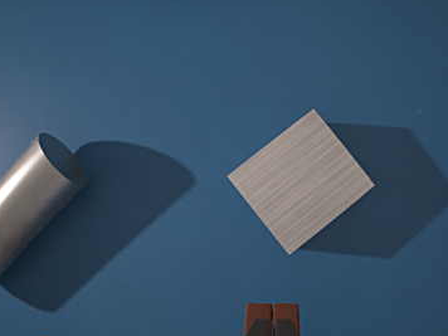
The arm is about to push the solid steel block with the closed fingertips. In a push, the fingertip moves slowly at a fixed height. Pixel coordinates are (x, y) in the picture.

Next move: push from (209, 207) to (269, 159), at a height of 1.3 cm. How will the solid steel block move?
It slides, and turns clockwise by about 30° (seen from above).

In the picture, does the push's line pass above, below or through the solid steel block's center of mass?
Above it

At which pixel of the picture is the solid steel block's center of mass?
(299, 182)
